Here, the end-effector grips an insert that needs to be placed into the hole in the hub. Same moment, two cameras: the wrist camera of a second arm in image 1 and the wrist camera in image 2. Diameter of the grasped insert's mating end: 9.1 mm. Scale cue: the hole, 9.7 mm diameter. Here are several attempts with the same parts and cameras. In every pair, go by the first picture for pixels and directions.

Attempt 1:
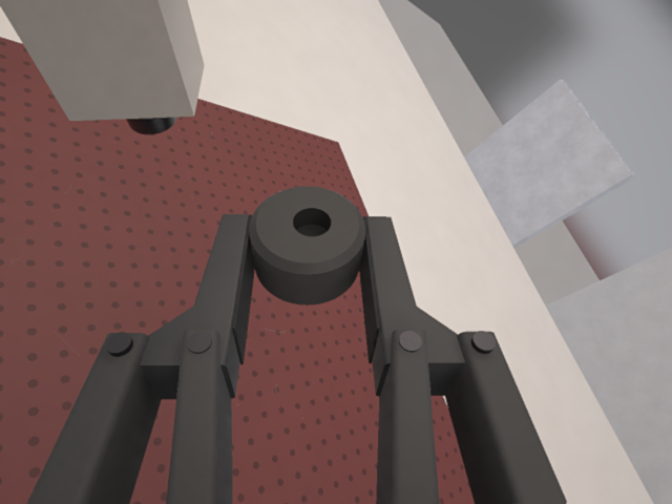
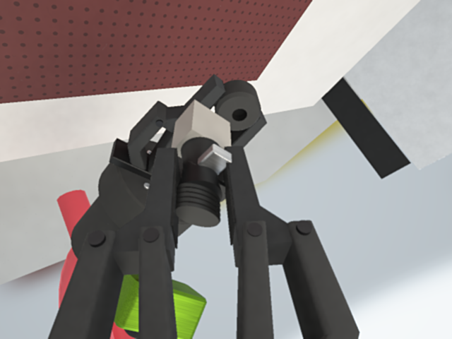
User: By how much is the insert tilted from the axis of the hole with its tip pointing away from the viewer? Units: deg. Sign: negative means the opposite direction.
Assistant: 1
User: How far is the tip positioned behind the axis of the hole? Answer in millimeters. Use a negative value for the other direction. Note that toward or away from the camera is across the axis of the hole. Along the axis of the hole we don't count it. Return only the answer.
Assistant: 7.5
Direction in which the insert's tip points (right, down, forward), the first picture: [-0.01, 0.58, 0.81]

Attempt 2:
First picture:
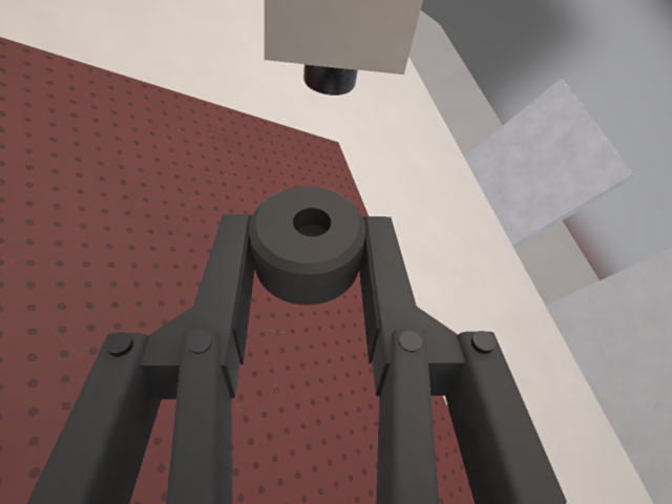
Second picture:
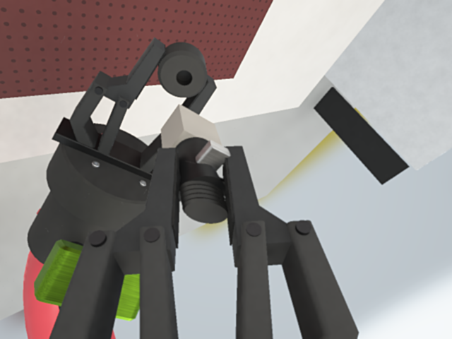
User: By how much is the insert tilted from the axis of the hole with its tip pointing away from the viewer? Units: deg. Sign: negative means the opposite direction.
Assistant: -4
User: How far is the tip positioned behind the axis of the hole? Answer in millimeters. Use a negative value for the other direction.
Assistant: -2.9
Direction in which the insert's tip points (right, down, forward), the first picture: [-0.12, 0.66, 0.74]
